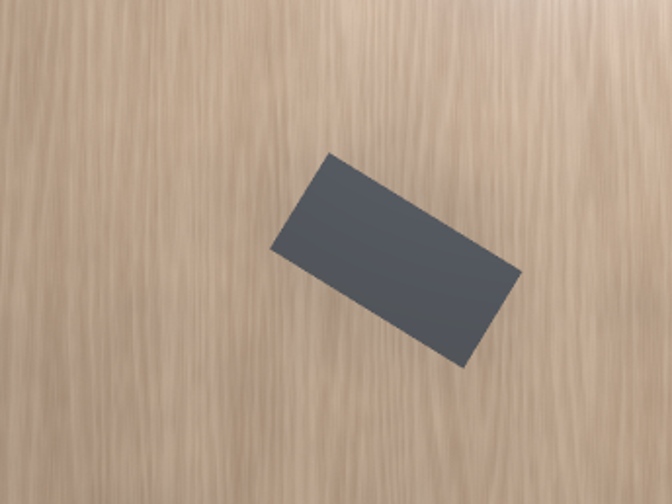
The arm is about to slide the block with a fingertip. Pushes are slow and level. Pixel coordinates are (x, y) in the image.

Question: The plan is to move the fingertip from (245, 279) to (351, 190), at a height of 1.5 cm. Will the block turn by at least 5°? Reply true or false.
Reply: true
